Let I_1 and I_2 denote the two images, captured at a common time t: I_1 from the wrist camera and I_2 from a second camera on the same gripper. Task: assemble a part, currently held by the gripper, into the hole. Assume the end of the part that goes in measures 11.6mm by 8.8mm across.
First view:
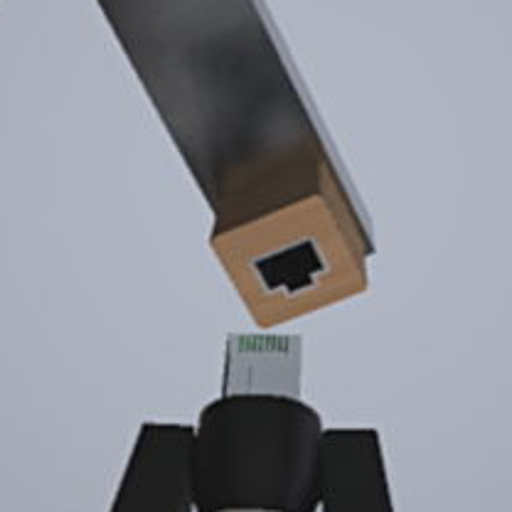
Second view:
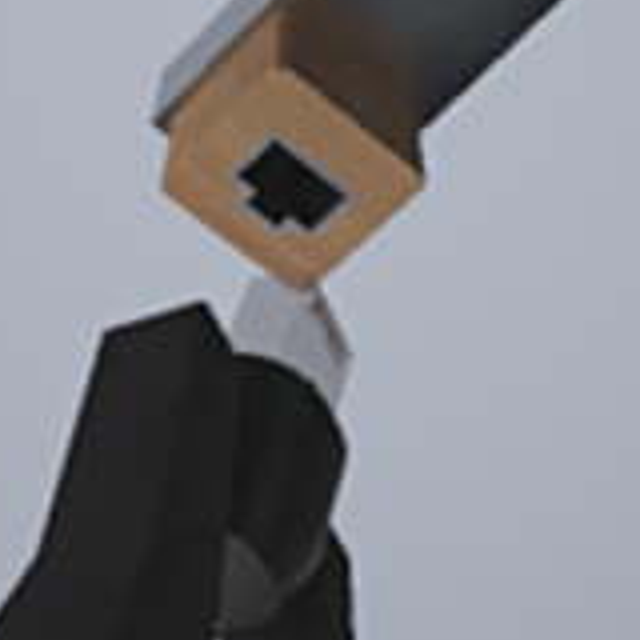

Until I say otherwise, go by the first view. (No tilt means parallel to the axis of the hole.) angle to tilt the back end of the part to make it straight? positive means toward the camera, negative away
+14°
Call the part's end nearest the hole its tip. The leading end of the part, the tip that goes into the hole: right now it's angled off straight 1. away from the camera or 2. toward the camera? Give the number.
2
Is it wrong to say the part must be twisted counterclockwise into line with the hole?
No
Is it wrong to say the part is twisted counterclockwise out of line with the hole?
Yes
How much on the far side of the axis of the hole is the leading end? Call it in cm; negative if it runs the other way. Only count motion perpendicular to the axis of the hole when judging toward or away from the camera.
-0.29
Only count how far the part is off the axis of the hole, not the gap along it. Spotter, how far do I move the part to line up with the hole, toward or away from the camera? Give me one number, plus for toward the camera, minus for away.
-2.9 mm
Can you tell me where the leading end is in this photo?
[265, 346]
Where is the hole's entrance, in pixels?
[289, 265]
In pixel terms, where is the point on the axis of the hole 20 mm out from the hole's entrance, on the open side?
[286, 321]
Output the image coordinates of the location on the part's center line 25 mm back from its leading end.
[256, 478]
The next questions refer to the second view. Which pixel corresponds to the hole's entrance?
[292, 186]
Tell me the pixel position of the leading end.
[303, 316]
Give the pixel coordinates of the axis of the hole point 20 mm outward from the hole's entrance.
[288, 280]
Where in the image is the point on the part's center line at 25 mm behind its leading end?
[235, 500]
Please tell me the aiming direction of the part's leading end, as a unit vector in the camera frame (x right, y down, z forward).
[0.24, -0.46, 0.86]
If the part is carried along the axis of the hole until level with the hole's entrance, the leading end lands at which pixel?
[306, 158]
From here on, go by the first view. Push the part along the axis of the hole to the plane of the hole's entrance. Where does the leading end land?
[273, 251]
